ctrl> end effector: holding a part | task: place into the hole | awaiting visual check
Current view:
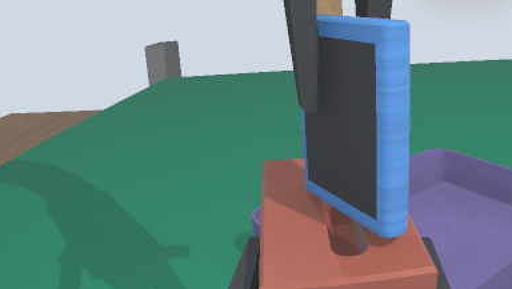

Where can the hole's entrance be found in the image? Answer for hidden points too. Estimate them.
[340, 212]
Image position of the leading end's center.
[352, 208]
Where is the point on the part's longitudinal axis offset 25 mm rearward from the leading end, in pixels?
[350, 129]
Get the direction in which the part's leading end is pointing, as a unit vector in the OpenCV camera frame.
[0.03, 0.98, 0.22]
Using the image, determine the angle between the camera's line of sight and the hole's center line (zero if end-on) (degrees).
57 degrees
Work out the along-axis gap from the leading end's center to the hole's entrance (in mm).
2 mm
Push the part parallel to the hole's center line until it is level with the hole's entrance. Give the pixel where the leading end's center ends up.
[352, 214]
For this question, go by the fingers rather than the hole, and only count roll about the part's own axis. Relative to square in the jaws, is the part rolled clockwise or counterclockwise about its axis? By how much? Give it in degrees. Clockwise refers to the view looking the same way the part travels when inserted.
counterclockwise, 22 degrees
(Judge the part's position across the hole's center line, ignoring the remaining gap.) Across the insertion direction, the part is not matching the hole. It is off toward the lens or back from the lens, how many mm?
Toward the lens, 2 mm.
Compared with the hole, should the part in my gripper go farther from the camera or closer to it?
It should go farther from the camera.
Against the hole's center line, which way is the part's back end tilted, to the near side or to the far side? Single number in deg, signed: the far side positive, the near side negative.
4
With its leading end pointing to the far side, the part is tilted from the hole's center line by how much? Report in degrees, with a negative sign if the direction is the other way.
-4
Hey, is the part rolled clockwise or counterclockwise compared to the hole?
counterclockwise
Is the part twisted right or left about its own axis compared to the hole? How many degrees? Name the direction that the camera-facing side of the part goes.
right, 28 degrees
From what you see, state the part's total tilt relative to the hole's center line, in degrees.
4 degrees
